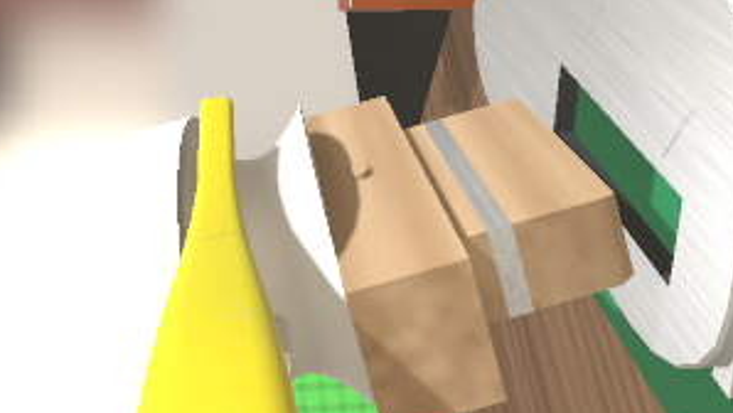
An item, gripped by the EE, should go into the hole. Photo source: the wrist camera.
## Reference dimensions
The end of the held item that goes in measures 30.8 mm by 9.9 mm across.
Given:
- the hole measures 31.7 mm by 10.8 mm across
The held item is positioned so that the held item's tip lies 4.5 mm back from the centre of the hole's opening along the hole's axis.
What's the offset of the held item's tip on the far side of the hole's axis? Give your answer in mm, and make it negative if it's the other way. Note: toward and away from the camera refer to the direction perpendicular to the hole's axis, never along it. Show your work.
Leading end at (570, 175), hole at (607, 160)
Gap along the axis ≈ 4.5 mm
Pushed straight in, it lands at (605, 174)
Its miss has a component of 4.5 px to the far side
Scale that way ≈ 3.56 px/mm
Offset = 4.5 / 3.56 = 1.3 mm
So: 1.3
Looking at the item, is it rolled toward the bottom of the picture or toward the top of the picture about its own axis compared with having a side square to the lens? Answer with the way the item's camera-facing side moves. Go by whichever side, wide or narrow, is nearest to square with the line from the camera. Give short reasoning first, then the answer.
Across its leading end, its midline runs from (561, 139) to (578, 210)
Square to the camera, that would run from (555, 137) to (585, 214)
So it's rolled about 28° toward the bottom of the picture
So: down
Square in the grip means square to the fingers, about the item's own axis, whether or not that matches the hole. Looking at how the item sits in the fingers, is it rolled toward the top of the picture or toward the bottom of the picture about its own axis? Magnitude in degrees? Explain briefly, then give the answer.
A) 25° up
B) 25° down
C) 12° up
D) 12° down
Across its leading end, its midline runs from (561, 139) to (578, 210)
Square in the fingers, that would run from (564, 143) to (575, 205)
So it's rolled about 12° toward the top of the picture
So: C
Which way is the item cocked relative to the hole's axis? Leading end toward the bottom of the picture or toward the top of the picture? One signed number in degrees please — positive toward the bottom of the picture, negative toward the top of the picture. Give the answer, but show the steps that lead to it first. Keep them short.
Leading end at (570, 175)
50 mm back along its center line: (179, 287)
If it were straight, that would be at (162, 186)
The difference has a component of 105.9 px toward the bottom of the picture
At about 8.91 px/mm, that's 105.9 / 8.91 = 11.9 mm
Its tail end leans asin(11.9 / 50) = 14° that way, so its leading end points toward the top of the picture
So: -14
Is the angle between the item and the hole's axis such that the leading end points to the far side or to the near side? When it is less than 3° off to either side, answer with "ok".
near side
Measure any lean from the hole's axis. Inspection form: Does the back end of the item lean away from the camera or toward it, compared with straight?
The back end leans 8° away from the camera.
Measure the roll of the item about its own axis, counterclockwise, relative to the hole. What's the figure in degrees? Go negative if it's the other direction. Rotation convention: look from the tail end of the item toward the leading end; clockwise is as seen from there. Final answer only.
9
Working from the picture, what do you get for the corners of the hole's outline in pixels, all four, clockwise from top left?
(560, 62), (682, 198), (669, 287), (553, 132)
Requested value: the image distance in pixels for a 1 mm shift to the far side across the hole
3.6
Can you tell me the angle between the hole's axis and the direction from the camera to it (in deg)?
65
